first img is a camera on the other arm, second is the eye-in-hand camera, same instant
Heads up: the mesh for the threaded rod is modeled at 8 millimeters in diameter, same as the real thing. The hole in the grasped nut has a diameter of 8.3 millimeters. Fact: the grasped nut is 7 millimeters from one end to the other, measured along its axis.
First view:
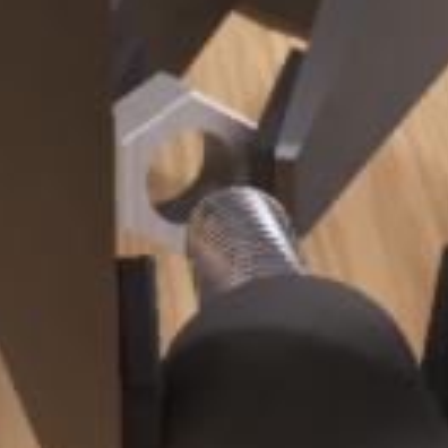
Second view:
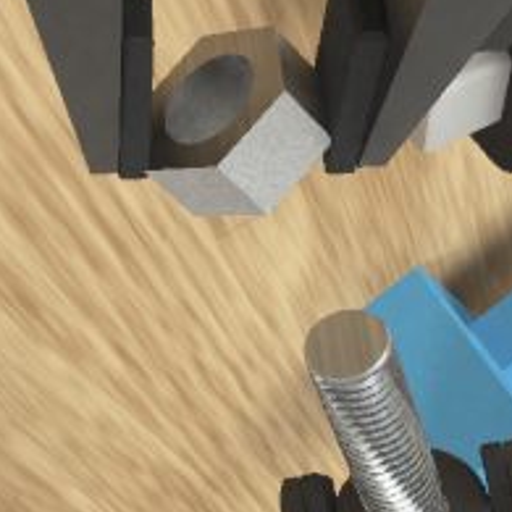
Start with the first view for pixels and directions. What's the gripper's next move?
Swing the grasped nut's tail end 18.5° right and 5.5° away from the camera, pivoting on its leading end. Move the grasped nut 2.1 mm right and 2.3 mm towards the camera. Then push it straight on.
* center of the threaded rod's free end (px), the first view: [237, 236]
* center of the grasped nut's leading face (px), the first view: [191, 178]
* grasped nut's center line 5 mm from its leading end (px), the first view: [168, 161]
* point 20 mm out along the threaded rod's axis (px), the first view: [212, 155]
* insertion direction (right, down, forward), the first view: [0.09, 0.44, -0.89]
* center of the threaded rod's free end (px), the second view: [345, 343]
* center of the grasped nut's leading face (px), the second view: [259, 148]
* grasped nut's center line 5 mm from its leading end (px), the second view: [222, 111]
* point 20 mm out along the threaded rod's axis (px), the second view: [289, 191]
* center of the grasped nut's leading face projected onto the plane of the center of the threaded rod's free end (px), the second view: [325, 321]
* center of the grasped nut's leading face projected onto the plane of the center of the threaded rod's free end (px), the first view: [217, 273]
